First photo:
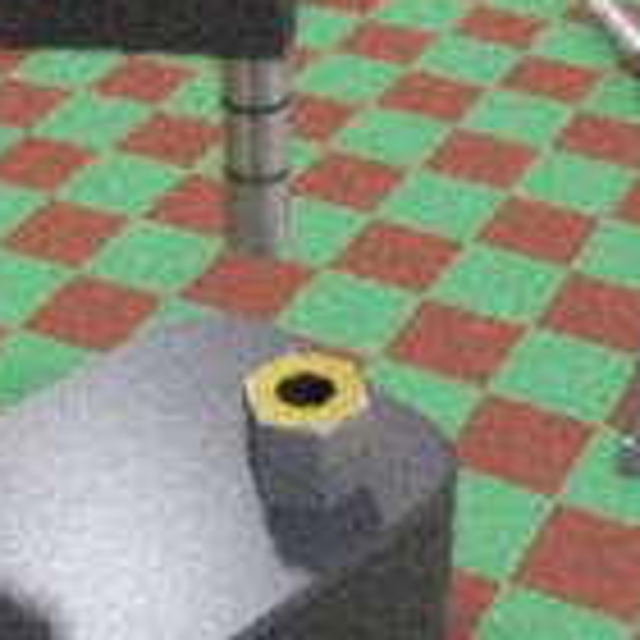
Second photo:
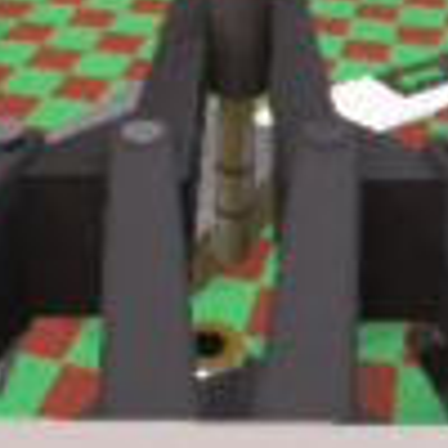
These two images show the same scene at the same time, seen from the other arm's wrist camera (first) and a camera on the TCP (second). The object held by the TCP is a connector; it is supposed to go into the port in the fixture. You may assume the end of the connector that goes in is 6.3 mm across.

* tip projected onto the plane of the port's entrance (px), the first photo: x=264, y=409
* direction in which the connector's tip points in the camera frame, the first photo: [0.01, 0.71, 0.71]
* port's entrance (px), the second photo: x=207, y=344
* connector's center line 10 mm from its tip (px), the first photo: x=256, y=159
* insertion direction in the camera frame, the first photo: [0.03, 0.73, 0.69]
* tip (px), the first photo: x=257, y=246
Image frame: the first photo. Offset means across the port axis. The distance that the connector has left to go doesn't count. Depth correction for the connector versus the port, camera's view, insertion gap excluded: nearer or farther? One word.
farther
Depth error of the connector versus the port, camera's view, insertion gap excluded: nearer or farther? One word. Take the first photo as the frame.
nearer
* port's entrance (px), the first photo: x=305, y=390
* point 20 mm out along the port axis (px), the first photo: x=302, y=230
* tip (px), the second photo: x=232, y=256
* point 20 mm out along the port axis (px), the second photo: x=207, y=243
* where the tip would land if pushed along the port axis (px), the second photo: x=231, y=359
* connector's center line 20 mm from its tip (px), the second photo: x=235, y=144
